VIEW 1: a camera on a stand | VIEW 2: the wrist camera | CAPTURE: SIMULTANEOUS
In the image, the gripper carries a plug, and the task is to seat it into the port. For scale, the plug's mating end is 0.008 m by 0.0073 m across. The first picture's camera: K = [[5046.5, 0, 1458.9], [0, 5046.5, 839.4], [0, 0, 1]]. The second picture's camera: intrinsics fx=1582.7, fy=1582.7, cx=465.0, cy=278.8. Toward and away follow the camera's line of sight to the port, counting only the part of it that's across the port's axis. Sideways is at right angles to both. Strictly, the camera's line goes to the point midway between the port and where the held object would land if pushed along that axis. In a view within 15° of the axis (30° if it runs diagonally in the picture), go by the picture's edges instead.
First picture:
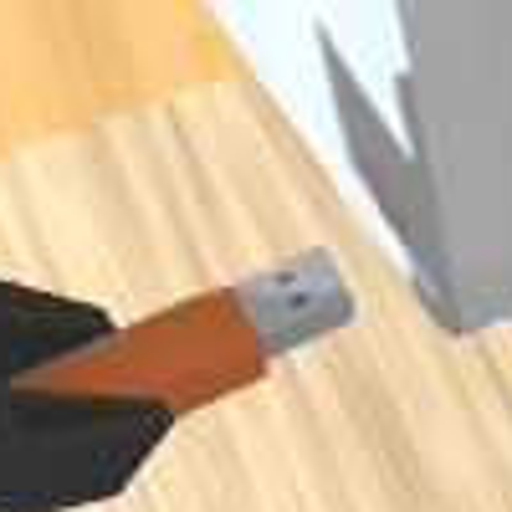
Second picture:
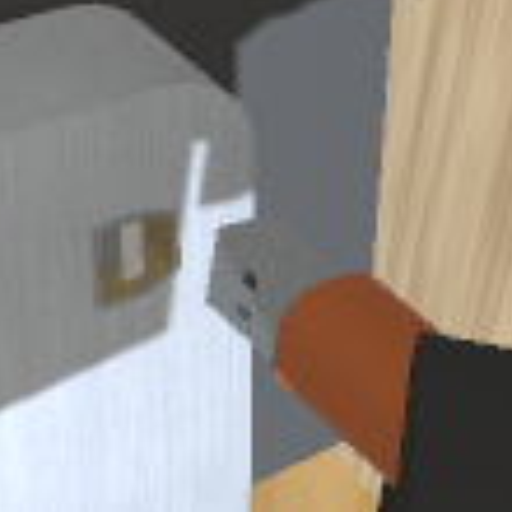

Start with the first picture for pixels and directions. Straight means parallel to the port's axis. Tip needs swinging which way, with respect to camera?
Away from the camera.

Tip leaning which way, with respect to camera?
Toward the camera.

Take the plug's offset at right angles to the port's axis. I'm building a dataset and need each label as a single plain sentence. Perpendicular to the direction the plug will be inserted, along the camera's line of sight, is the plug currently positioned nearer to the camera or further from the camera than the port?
It is positioned further from the camera.

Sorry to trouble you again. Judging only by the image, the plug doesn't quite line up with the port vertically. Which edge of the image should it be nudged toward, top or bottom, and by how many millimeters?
Top, 6.4 mm
